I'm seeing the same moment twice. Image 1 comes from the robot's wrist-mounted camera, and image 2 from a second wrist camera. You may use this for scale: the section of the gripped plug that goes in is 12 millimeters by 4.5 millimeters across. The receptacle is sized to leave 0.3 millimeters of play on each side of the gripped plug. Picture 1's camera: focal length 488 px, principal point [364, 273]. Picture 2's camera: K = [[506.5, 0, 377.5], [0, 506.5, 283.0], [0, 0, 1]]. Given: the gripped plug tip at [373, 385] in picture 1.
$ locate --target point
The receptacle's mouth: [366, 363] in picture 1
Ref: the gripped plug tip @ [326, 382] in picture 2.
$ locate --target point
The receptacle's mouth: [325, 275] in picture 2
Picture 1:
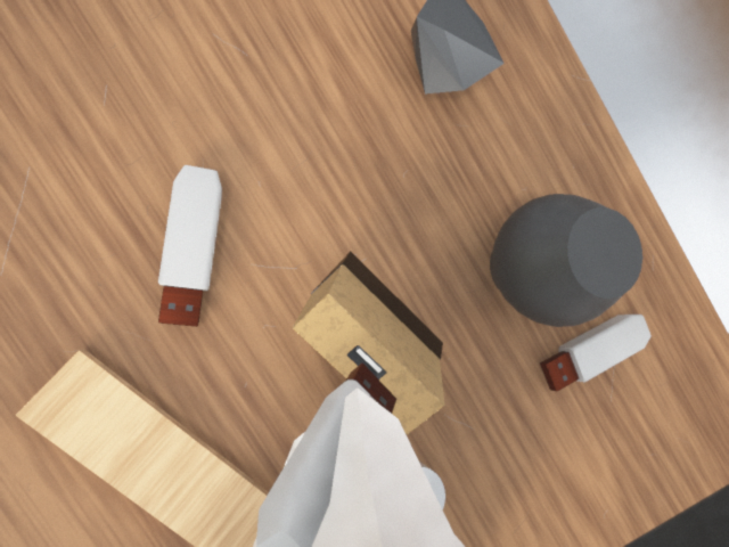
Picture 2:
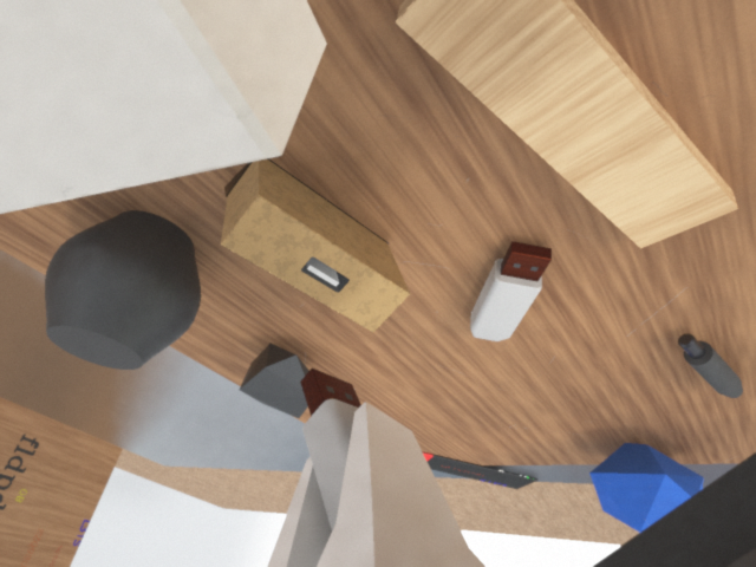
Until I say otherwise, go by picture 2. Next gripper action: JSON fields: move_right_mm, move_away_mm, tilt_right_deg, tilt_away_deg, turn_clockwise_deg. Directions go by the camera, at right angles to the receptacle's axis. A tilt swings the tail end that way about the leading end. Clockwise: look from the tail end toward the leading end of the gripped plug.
{"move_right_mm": 4.4, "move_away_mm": -9.7, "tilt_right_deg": -8, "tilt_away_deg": -1, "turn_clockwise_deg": 0}

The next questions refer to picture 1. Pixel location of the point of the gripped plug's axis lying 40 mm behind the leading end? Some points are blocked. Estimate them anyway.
[319, 507]

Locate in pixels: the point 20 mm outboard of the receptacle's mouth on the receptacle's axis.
[360, 400]

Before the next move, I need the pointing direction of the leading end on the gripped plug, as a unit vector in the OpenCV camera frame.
[0.23, -0.28, 0.93]

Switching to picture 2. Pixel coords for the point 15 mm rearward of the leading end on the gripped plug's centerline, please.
[345, 433]

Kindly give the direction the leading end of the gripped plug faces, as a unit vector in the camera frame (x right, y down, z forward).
[-0.33, -0.51, 0.79]

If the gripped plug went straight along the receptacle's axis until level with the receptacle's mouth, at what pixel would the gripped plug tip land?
[314, 308]

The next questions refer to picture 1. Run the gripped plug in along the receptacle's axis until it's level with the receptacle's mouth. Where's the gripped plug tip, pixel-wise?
[381, 334]
